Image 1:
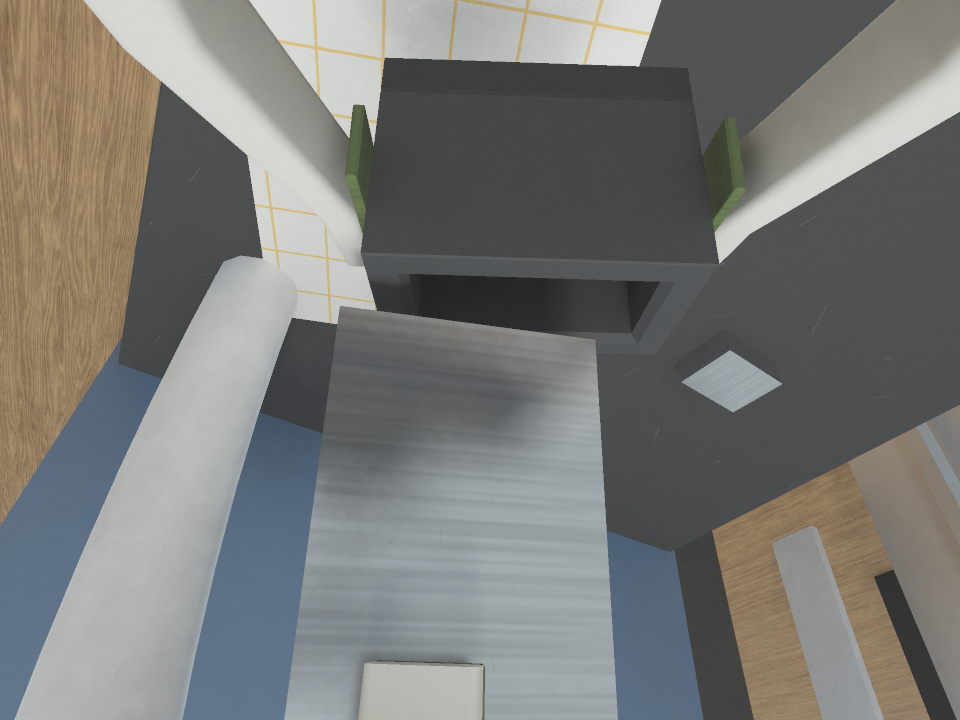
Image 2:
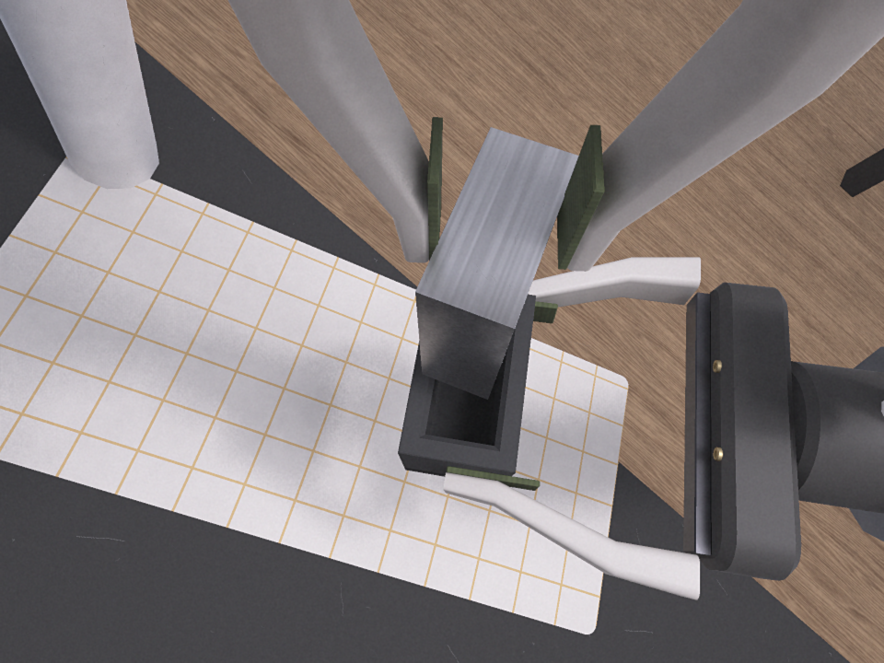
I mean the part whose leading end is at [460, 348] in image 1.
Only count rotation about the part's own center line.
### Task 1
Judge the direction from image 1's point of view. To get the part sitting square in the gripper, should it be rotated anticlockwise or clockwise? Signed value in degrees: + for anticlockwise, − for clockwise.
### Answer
19
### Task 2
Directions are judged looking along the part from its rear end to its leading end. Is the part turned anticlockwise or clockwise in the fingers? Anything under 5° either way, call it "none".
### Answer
clockwise
